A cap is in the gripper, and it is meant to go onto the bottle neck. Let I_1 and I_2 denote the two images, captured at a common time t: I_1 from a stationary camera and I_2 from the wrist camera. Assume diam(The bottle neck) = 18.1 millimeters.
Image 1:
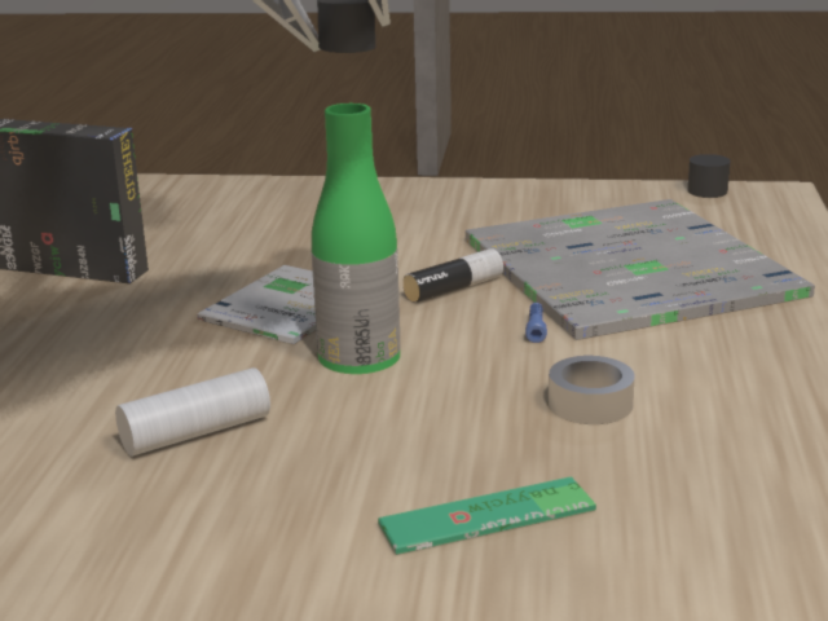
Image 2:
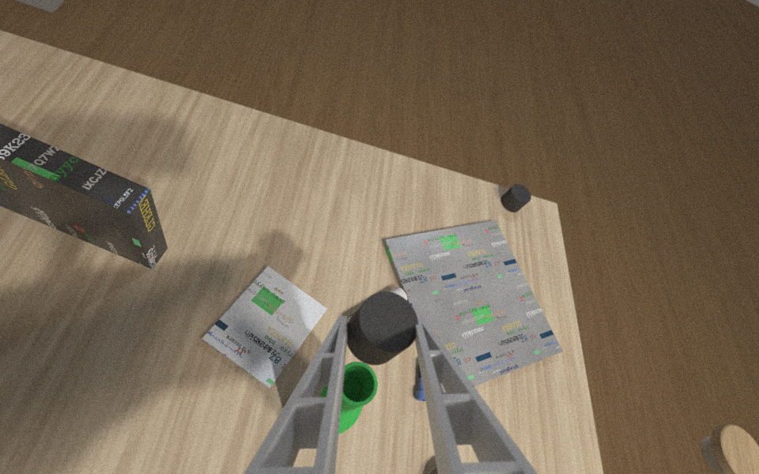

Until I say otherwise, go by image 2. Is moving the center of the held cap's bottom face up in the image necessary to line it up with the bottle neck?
No

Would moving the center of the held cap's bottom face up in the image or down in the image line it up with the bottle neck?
Down

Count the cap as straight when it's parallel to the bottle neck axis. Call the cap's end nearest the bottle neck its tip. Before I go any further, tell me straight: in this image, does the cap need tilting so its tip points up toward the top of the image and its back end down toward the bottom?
Yes

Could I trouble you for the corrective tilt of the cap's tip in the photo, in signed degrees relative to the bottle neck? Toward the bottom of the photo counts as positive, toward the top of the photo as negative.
-2°
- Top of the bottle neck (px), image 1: [347, 108]
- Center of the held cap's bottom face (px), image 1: [347, 48]
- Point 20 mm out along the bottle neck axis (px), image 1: [345, 58]
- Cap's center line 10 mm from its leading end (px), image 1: [346, 22]
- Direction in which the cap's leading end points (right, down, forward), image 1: [0.00, 0.93, 0.37]
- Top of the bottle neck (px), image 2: [357, 383]
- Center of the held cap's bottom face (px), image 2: [372, 336]
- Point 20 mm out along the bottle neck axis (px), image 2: [372, 374]
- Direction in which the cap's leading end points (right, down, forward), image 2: [-0.33, 0.50, 0.80]
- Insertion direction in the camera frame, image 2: [-0.31, 0.47, 0.83]
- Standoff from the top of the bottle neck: 20.8 mm
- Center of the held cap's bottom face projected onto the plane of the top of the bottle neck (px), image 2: [358, 348]
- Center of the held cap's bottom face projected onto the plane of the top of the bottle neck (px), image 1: [349, 99]
